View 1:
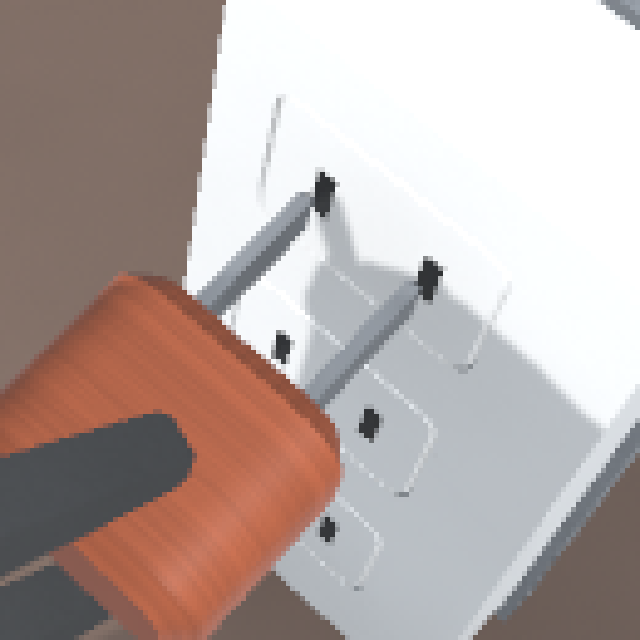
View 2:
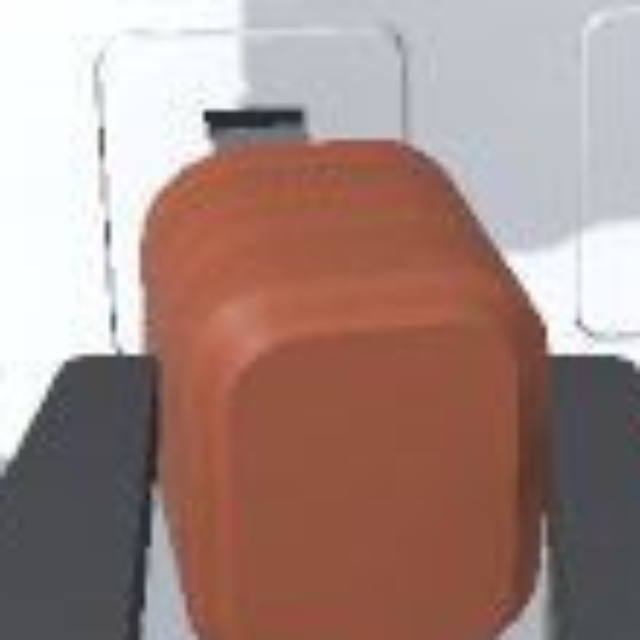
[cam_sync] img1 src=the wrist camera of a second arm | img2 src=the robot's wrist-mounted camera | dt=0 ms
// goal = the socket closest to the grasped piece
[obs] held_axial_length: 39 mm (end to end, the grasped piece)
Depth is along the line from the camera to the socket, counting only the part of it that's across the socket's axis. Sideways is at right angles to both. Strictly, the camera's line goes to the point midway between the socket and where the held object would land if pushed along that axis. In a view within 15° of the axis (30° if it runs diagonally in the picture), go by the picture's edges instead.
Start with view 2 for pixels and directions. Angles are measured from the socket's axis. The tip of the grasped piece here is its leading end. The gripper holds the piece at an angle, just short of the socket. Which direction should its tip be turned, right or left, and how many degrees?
Right, 6.2 degrees
